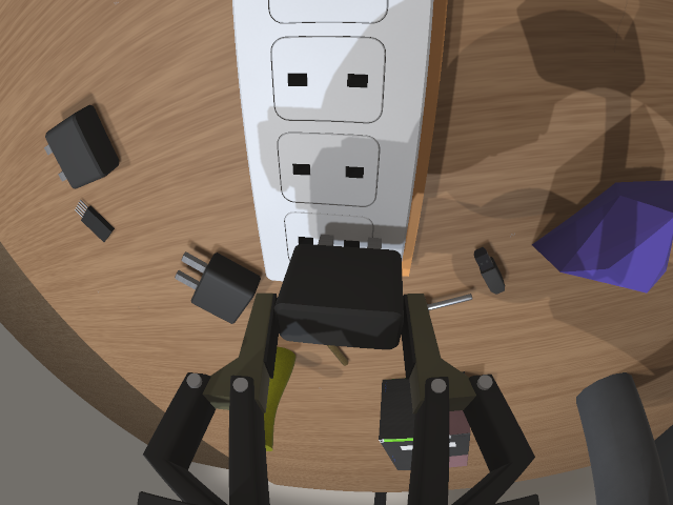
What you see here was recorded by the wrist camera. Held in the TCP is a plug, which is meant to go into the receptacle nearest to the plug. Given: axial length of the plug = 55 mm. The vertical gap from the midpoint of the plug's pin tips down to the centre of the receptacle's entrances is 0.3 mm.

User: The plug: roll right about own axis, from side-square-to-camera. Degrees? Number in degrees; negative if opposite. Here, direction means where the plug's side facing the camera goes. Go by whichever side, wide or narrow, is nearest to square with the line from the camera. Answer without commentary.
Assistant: -5
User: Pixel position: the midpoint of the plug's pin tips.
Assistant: (350, 239)
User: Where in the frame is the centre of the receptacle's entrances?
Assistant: (328, 243)
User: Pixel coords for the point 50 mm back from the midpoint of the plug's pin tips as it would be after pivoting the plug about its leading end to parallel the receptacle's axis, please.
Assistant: (338, 324)
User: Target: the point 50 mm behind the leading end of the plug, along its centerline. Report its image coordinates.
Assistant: (339, 321)
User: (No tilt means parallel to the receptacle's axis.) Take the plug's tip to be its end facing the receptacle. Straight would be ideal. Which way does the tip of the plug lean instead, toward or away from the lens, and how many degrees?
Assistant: Away from the lens, 2°
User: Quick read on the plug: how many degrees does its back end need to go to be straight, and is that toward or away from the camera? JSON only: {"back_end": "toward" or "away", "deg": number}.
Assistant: {"back_end": "away", "deg": 2}
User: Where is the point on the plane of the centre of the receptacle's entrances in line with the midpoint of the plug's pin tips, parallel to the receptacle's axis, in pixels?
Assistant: (350, 238)
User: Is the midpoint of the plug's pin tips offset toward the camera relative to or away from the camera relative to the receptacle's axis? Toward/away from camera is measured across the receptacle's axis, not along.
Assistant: Toward
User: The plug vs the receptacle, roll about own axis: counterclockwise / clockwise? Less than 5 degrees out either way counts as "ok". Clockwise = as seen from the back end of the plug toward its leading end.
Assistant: ok
